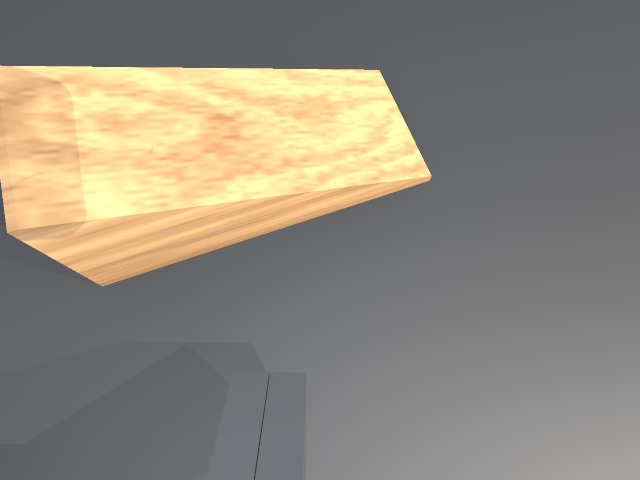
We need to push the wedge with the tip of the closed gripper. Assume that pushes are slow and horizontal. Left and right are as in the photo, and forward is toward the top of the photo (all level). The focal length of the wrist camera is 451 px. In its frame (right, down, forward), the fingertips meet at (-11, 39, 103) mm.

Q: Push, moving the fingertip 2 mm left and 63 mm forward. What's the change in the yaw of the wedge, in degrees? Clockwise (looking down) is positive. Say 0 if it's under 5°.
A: -30

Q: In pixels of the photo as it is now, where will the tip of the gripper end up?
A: (271, 166)

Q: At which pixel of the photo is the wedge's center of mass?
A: (195, 161)
